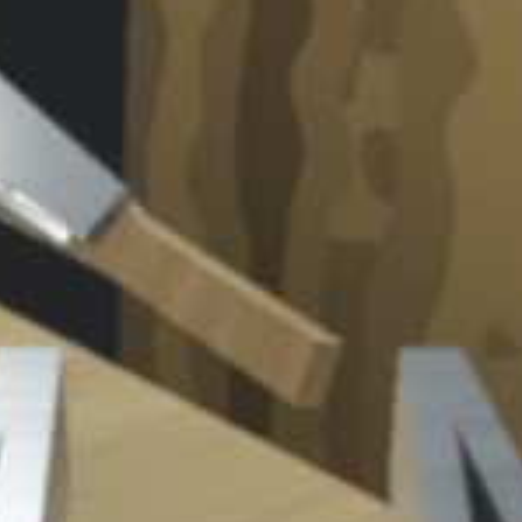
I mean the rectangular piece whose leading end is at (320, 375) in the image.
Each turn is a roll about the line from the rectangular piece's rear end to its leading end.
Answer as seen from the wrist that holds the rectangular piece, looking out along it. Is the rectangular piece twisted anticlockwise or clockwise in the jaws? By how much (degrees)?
Clockwise, 32 degrees
